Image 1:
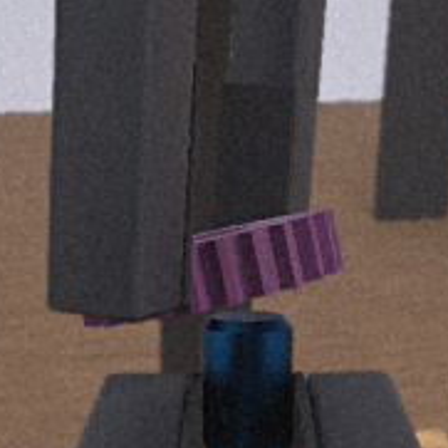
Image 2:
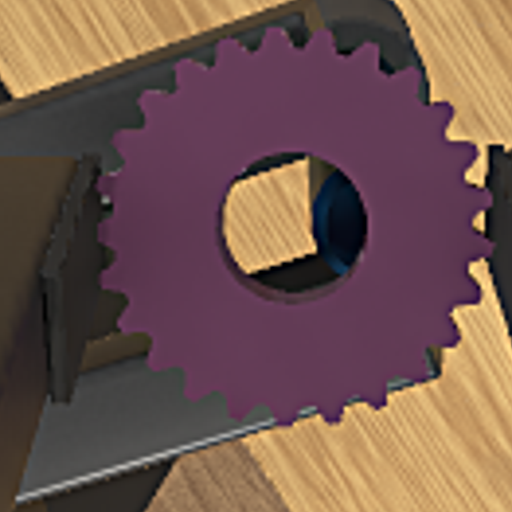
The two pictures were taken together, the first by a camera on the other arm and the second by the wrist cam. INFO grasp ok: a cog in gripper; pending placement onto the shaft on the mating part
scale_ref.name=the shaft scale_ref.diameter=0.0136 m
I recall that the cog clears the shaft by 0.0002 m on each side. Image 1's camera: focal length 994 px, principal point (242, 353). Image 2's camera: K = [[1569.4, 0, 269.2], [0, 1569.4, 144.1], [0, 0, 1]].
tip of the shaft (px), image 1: (247, 315)
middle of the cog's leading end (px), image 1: (214, 294)
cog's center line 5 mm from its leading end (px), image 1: (206, 259)
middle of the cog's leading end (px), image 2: (295, 221)
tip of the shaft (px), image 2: (378, 225)
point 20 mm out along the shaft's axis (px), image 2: (392, 292)
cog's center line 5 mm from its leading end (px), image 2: (293, 225)
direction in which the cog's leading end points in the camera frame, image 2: [0.06, -0.03, 1.00]
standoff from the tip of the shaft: 0.4 cm
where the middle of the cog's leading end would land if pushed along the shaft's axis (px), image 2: (295, 209)
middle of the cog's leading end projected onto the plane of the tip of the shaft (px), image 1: (214, 323)
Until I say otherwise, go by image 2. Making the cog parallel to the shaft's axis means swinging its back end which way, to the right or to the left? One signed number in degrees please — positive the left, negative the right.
-2
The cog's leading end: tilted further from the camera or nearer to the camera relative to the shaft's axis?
further
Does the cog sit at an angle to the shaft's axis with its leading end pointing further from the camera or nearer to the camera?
further
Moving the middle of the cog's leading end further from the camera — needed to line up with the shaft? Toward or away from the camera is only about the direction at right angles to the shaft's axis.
yes
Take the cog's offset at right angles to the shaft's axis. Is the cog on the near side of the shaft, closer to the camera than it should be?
Yes
